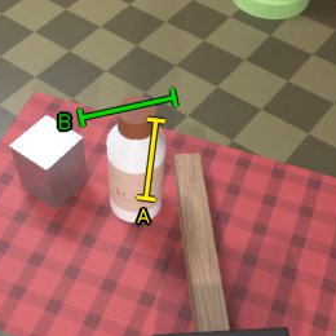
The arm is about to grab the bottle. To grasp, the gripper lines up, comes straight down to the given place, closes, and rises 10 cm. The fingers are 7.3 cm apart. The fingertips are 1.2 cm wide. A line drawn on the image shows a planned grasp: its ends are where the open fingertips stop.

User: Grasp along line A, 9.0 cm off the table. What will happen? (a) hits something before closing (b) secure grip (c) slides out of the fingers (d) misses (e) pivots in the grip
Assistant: a
